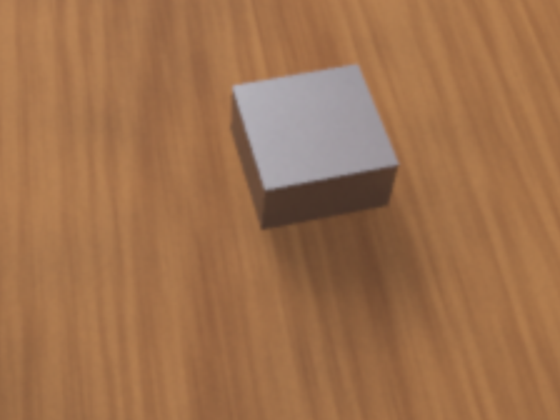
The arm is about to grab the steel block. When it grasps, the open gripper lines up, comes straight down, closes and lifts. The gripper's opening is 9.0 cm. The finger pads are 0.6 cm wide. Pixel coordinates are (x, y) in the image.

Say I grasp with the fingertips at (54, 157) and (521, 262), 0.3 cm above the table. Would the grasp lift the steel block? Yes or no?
No
